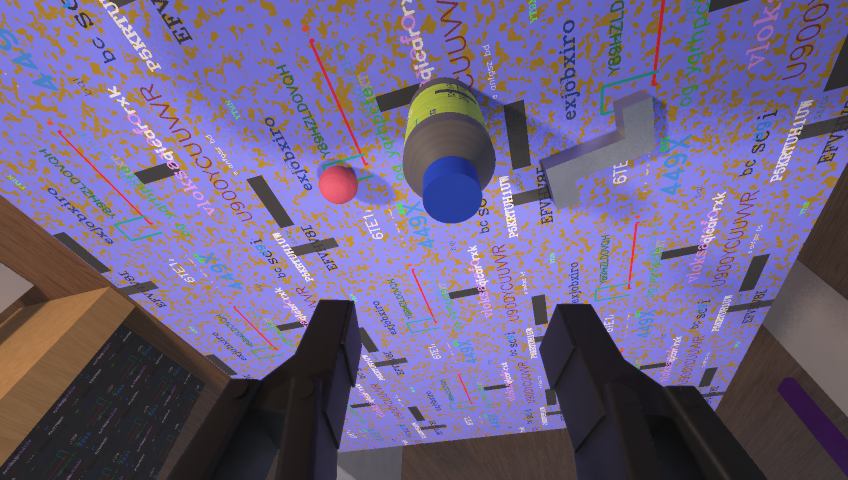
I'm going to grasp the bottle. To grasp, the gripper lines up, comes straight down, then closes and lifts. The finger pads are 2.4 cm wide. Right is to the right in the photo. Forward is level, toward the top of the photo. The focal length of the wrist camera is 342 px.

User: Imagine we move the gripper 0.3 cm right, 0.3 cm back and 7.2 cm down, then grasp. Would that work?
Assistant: Yes.

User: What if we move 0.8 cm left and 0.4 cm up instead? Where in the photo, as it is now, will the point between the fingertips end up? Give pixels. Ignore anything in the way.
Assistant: (427, 336)

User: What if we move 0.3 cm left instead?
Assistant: (442, 325)

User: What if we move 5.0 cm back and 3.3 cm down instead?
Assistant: (443, 333)

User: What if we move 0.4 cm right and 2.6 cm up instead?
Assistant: (472, 409)

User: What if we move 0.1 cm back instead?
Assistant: (452, 328)

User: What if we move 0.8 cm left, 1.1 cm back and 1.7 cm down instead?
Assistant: (427, 306)

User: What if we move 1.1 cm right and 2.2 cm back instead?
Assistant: (480, 363)

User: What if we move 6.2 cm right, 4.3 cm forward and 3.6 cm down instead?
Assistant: (647, 151)
